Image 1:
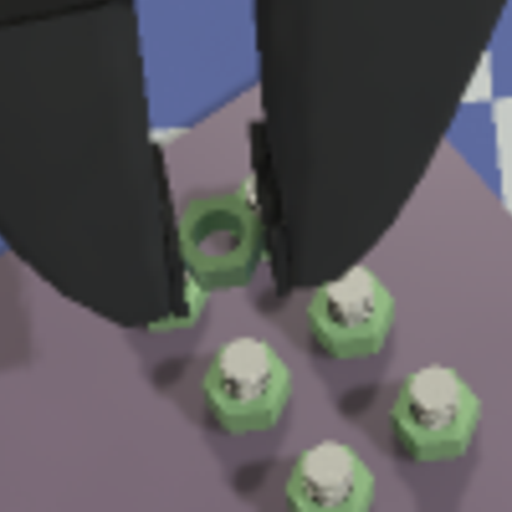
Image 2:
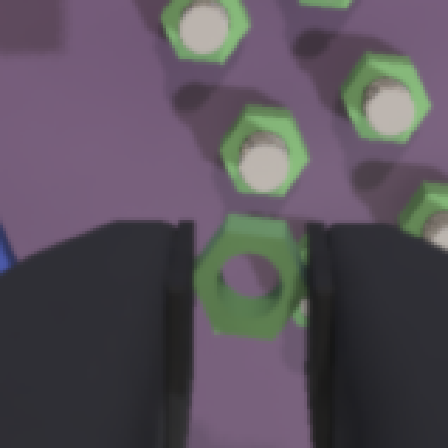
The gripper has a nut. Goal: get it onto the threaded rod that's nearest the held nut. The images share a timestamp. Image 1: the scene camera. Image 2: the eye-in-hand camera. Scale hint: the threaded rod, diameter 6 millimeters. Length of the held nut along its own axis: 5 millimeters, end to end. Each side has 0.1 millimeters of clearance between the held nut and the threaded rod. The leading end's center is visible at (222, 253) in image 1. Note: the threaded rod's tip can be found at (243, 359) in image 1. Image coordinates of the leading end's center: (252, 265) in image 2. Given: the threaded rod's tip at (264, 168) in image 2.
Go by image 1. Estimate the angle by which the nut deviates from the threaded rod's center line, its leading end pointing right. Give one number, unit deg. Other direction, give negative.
2

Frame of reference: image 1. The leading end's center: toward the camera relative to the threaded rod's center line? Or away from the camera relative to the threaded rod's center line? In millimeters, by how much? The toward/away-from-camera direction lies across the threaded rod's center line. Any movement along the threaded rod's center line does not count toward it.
Toward, 1 mm

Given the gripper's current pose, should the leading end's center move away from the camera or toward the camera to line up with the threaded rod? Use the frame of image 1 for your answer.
Away
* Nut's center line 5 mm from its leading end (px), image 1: (218, 233)
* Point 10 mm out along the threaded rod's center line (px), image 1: (239, 320)
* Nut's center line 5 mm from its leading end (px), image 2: (249, 285)
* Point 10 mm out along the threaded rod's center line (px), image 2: (263, 195)
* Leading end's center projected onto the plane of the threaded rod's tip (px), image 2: (254, 174)
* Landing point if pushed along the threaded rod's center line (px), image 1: (236, 366)

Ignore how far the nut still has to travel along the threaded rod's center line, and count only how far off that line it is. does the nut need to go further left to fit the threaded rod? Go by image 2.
no

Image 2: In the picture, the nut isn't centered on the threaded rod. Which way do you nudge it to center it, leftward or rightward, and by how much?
Rightward, 1 mm

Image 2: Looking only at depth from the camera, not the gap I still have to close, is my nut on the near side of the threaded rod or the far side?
It's on the far side.

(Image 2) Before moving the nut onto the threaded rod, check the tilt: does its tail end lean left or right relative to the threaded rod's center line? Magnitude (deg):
Left, 2°
